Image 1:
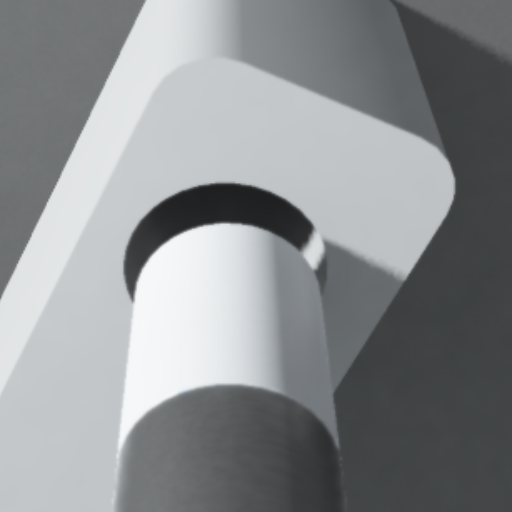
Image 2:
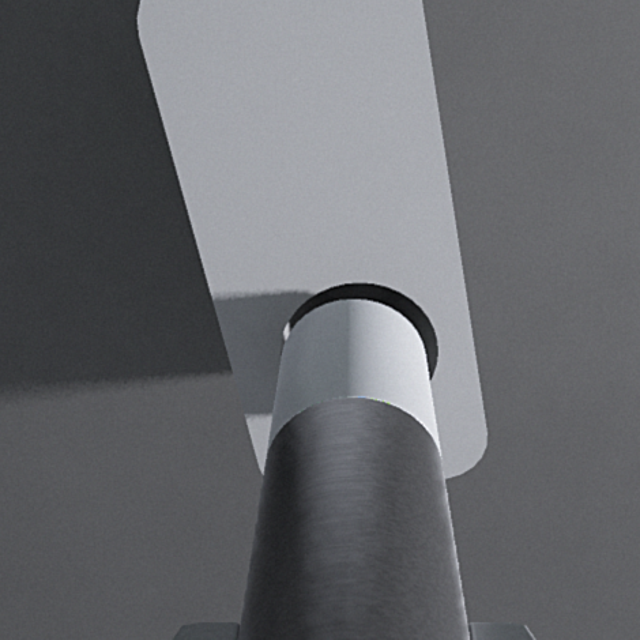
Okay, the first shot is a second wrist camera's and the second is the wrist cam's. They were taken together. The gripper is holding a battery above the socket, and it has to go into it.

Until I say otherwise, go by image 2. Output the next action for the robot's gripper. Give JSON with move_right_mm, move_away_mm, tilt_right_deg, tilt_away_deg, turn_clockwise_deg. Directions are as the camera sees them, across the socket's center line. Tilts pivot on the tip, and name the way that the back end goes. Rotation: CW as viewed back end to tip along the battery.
{"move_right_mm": 0.9, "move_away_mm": 0.8, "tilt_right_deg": 0, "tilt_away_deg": 0, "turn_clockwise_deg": 0}
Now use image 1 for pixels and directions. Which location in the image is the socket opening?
(225, 270)
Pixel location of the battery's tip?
(227, 299)
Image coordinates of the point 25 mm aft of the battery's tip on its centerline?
(229, 473)
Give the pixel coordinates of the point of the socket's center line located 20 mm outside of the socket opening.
(225, 395)
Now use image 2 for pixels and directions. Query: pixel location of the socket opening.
(359, 353)
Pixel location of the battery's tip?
(353, 362)
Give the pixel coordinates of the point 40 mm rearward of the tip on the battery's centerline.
(353, 568)
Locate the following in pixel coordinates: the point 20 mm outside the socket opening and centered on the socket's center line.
(360, 433)
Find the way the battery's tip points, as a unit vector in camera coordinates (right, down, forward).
[0.00, -0.38, 0.93]
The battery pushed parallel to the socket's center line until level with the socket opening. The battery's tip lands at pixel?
(353, 349)
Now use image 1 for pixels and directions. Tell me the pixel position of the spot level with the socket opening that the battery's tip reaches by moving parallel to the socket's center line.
(227, 278)
